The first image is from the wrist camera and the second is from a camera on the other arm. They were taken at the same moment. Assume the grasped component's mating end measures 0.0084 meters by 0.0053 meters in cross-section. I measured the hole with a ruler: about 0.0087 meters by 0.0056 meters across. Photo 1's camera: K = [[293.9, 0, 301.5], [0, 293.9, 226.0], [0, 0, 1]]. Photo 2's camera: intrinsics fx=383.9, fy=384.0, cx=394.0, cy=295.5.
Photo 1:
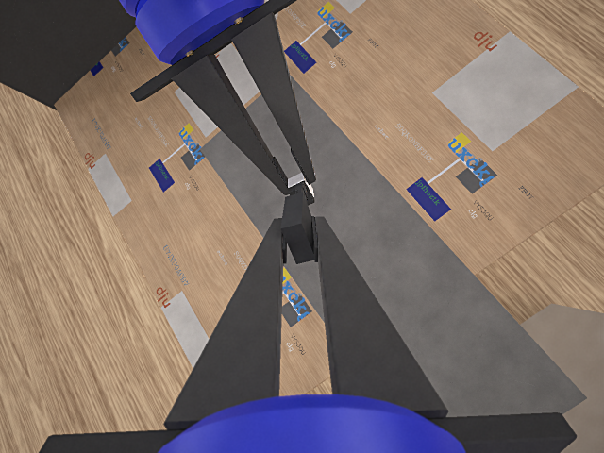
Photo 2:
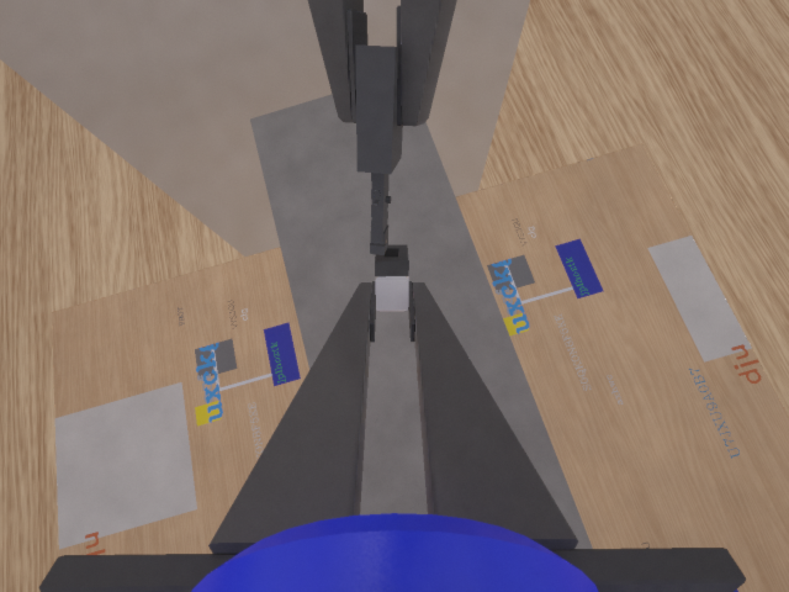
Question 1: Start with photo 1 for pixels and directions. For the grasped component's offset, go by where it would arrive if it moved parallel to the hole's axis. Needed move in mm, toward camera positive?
-10.0 mm

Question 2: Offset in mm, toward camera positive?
10.0 mm

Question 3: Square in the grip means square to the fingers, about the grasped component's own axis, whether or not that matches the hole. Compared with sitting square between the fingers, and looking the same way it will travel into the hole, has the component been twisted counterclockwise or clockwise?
counterclockwise

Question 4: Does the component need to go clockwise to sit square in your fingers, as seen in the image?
Yes

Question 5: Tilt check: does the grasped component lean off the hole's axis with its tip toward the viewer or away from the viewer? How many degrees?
Away, 0.8°
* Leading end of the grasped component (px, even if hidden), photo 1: [301, 187]
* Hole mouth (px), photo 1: [301, 197]
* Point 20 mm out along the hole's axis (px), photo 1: [302, 212]
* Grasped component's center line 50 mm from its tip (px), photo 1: [299, 228]
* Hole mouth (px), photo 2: [391, 252]
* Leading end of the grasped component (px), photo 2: [379, 250]
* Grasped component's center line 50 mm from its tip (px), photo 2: [382, 102]
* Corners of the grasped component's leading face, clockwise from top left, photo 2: [374, 245], [387, 246], [384, 255], [370, 254]
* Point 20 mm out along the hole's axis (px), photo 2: [391, 203]
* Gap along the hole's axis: 4.9 mm
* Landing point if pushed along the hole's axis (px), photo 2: [379, 261]
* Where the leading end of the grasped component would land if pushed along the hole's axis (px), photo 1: [301, 184]
